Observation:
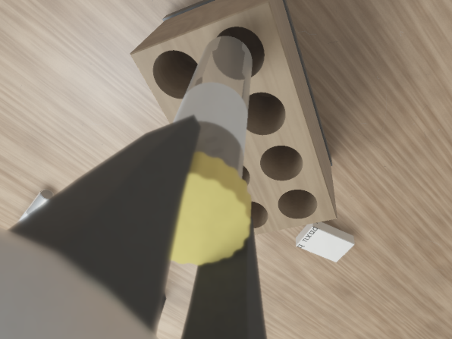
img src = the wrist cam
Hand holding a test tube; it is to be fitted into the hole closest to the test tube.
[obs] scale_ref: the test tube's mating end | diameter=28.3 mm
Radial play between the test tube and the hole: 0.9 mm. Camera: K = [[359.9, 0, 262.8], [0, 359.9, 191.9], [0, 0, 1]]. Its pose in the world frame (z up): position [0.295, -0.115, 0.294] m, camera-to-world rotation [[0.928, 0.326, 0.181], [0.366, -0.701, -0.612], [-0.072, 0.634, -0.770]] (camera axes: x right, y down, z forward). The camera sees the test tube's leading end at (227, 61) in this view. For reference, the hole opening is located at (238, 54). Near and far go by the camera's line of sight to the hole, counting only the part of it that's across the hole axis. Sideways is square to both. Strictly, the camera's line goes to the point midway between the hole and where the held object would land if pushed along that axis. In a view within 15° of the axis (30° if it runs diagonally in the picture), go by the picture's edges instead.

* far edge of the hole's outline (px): (229, 77)
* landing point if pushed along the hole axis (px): (228, 58)

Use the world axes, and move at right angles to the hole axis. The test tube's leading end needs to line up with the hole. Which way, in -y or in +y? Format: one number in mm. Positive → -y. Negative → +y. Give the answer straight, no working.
-4.2
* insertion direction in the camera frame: [0.07, -0.63, 0.77]
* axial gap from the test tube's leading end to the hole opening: 5.6 mm

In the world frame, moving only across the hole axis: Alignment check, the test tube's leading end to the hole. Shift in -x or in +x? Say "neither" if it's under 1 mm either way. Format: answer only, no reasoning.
+x
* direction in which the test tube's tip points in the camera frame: [0.01, -0.63, 0.78]
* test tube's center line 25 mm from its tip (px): (223, 78)

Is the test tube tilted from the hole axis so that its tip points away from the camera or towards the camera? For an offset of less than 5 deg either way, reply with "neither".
neither

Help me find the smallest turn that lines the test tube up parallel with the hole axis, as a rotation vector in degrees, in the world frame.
[2, -3, 0]

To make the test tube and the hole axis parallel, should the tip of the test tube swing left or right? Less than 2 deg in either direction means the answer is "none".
right

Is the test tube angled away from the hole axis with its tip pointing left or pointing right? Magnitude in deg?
3 deg left

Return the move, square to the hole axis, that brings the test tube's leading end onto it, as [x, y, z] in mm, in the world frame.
[4.4, 4.2, 0.0]
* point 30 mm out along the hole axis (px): (231, 74)

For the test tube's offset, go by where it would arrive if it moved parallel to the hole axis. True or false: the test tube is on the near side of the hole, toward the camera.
False
